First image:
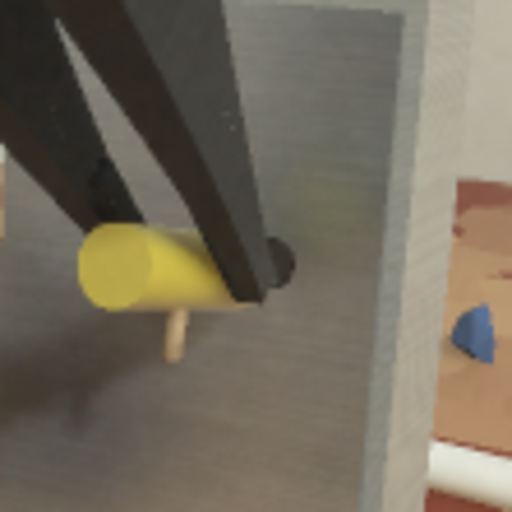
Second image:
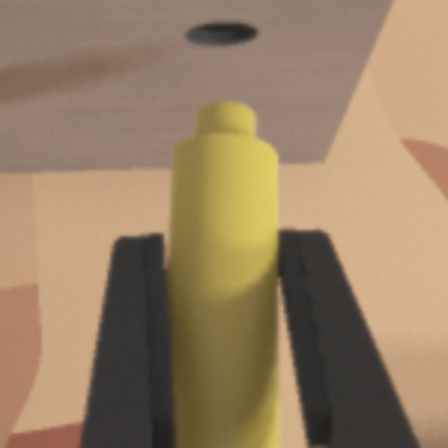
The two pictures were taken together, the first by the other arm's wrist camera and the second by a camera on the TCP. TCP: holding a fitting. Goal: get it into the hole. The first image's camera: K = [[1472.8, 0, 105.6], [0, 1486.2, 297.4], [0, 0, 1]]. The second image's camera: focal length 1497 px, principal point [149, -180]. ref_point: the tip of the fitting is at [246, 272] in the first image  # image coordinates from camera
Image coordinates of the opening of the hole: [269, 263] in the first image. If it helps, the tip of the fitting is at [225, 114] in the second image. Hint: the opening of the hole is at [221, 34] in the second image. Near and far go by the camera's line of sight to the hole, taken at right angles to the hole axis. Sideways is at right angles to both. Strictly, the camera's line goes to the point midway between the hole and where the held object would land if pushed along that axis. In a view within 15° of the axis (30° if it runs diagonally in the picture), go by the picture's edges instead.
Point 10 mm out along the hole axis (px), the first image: [248, 272]
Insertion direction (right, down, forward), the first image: [0.47, -0.19, 0.86]
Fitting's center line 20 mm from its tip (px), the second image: [222, 270]
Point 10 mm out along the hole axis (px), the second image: [225, 110]
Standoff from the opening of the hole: 11 mm
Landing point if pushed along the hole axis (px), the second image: [220, 34]
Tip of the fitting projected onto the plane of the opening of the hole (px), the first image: [269, 262]
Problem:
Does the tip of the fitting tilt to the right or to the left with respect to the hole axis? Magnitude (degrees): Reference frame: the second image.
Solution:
Right, 4 degrees
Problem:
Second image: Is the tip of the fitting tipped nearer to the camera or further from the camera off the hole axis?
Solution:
Further
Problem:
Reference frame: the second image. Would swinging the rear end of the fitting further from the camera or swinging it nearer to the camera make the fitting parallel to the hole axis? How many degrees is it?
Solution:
Further, 11 degrees
